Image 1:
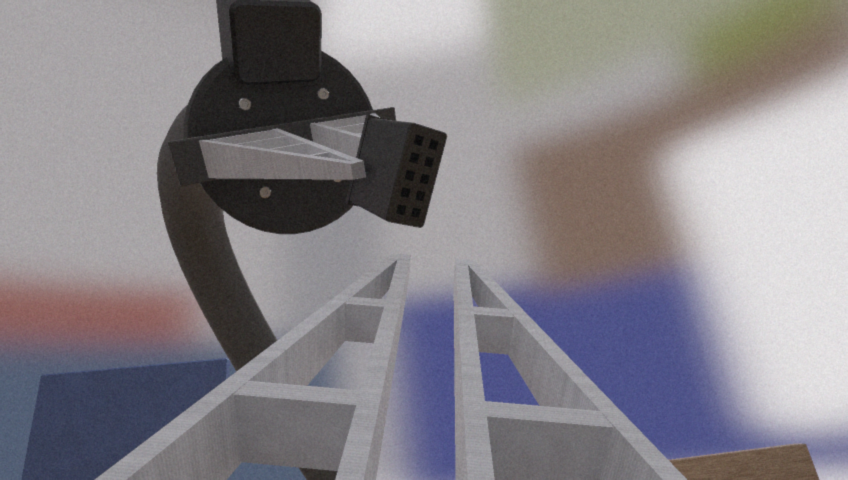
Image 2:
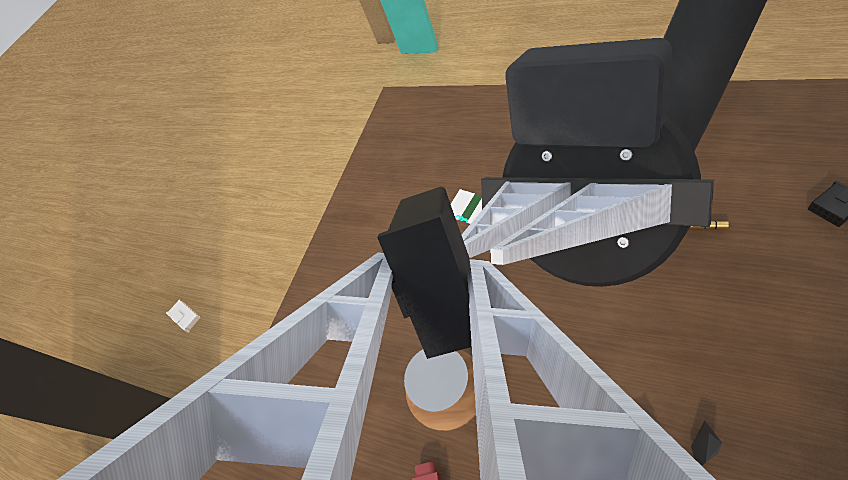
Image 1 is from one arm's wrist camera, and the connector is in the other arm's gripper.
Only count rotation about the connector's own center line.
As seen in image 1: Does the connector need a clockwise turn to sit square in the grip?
No
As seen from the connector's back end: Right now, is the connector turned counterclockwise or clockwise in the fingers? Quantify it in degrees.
24° counterclockwise
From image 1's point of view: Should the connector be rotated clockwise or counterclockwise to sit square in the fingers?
Counterclockwise
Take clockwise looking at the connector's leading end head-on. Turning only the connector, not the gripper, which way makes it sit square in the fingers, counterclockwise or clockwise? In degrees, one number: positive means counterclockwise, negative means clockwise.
24
